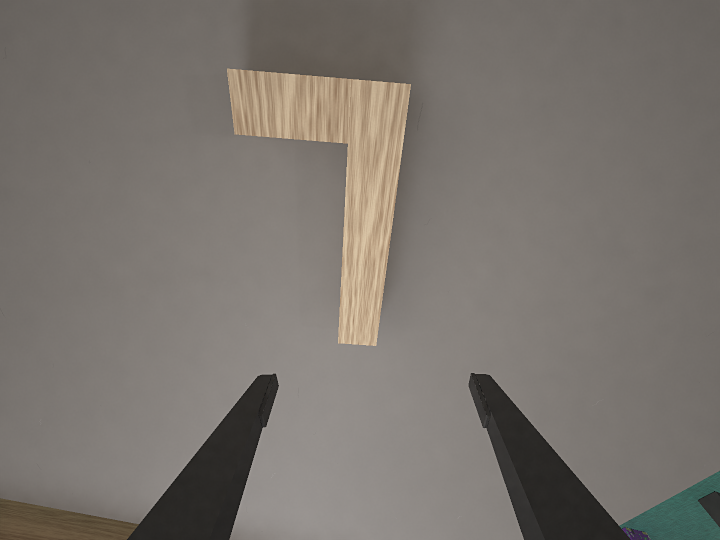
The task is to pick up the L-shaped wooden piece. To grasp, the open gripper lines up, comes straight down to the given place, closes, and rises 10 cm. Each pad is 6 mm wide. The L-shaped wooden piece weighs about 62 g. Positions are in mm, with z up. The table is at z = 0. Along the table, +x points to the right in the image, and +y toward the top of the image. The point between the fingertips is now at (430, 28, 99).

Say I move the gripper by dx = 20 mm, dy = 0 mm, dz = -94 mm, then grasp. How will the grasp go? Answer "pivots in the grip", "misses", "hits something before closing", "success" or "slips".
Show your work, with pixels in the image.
Open fingertips: (353, 251) and (456, 250)
Their height above the table: 6 mm
Way in: a finger hits the L-shaped wooden piece at (350, 269).
Answer: hits something before closing

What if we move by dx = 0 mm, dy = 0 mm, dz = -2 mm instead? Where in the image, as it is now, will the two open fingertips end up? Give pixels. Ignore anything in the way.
(279, 374) and (467, 373)

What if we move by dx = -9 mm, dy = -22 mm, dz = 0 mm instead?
(260, 421) and (432, 422)

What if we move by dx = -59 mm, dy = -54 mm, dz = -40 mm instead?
(199, 388) and (313, 387)
